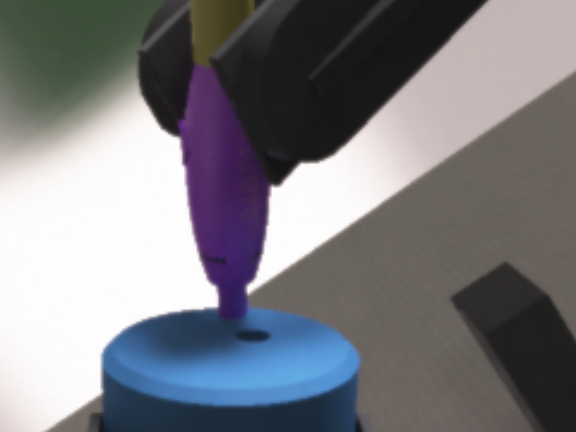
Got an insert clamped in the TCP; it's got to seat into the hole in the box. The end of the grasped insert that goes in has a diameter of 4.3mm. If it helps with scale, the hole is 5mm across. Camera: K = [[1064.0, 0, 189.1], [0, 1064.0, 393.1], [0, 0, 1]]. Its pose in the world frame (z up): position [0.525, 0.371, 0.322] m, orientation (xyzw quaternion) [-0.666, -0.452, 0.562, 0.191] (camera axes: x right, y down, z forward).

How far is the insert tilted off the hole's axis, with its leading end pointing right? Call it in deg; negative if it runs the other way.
2
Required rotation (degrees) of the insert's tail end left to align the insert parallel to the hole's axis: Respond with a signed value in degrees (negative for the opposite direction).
-2
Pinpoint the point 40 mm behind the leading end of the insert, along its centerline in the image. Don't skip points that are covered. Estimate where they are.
(222, 24)
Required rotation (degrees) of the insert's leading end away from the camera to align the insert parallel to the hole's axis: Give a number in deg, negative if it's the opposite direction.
-12
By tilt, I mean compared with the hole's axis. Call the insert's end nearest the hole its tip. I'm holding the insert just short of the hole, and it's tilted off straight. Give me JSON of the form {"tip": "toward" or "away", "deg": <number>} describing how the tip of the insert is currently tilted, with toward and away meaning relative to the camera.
{"tip": "away", "deg": 12}
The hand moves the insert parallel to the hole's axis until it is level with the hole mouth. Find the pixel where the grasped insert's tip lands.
(232, 316)
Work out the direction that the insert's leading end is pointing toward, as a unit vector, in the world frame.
[-0.20, -0.53, -0.83]
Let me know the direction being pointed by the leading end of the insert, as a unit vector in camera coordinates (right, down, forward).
[0.05, 0.83, 0.56]
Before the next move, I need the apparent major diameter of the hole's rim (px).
37 px
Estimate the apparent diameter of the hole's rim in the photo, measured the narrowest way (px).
12 px
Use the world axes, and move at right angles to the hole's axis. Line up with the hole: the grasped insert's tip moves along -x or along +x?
+x
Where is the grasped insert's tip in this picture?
(232, 312)
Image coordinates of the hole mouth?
(252, 335)
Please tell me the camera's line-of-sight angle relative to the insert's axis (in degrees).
60 degrees
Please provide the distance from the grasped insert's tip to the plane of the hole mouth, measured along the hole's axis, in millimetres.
1 mm
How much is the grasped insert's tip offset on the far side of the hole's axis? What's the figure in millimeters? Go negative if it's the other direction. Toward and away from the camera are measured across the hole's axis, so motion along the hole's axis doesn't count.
8
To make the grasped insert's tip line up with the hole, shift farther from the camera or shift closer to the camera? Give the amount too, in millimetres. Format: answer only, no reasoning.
Closer, 8 mm
